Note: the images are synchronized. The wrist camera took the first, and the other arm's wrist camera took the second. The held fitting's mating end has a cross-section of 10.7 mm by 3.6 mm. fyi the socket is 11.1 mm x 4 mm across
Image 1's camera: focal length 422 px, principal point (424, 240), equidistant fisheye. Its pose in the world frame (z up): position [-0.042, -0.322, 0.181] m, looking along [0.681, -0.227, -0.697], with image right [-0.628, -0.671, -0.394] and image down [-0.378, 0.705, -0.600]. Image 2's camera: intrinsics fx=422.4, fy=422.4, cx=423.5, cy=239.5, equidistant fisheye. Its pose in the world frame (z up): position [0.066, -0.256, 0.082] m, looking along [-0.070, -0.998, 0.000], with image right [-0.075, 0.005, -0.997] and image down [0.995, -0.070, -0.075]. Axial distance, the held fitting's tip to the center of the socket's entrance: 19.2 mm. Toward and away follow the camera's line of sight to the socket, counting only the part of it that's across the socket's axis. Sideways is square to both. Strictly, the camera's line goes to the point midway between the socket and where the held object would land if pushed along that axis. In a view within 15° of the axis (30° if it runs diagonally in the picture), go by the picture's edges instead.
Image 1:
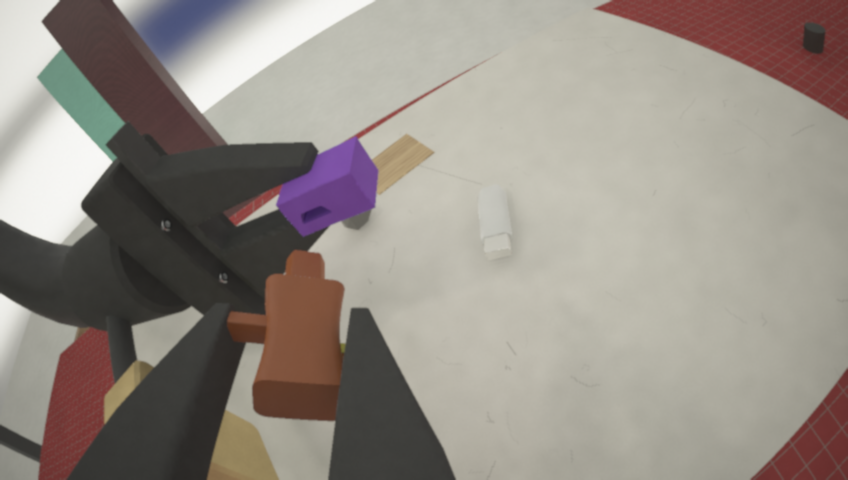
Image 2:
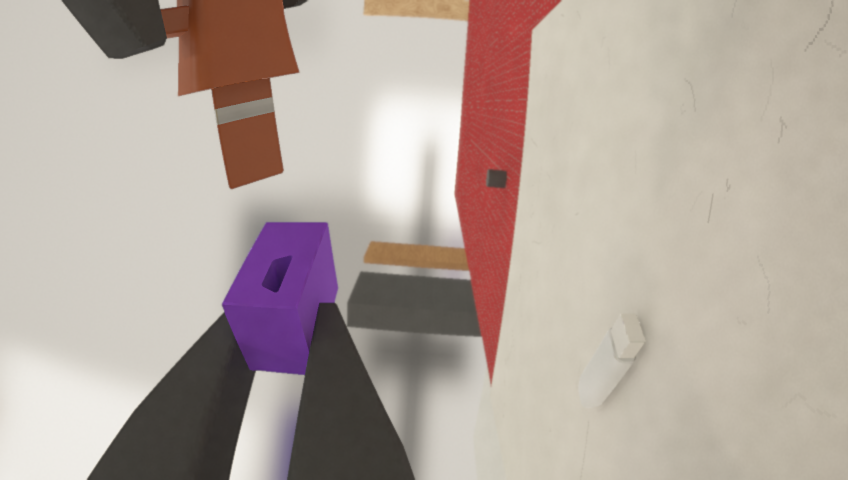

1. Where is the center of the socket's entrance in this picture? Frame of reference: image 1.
(314, 214)

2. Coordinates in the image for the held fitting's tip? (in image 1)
(306, 256)

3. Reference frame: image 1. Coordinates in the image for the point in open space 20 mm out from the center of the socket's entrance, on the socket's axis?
(303, 262)

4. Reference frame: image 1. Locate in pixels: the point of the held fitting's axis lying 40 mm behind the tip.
(301, 373)

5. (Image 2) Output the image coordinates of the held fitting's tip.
(254, 179)

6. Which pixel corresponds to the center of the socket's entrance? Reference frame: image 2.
(276, 272)

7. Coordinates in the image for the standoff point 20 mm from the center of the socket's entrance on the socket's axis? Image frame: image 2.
(254, 180)

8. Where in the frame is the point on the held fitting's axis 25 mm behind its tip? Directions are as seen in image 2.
(232, 35)

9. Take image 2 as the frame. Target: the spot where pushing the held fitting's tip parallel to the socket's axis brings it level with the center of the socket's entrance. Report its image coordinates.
(275, 267)

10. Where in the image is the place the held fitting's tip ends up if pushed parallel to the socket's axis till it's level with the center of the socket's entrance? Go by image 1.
(317, 210)

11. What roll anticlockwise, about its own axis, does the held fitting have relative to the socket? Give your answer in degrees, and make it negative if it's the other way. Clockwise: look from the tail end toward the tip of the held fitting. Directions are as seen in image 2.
-41

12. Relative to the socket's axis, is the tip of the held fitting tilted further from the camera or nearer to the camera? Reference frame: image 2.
Nearer

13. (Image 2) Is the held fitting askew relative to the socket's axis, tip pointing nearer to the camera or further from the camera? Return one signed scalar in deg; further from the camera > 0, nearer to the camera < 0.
-12

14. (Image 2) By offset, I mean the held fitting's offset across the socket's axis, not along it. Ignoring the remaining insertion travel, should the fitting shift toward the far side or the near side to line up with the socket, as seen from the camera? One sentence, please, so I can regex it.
It should shift toward the near side.

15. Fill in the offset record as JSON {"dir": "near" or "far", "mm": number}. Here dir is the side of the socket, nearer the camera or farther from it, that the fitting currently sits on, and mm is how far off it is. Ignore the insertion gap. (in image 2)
{"dir": "far", "mm": 1.9}

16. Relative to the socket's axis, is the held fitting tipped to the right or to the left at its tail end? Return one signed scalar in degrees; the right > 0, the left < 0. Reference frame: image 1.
+5

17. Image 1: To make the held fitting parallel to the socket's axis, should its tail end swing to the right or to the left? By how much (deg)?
Left, 5 deg

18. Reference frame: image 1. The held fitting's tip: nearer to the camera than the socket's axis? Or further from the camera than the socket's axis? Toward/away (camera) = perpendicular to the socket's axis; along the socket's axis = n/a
Nearer

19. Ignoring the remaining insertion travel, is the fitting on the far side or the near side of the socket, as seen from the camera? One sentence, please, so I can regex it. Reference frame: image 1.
It is on the near side.
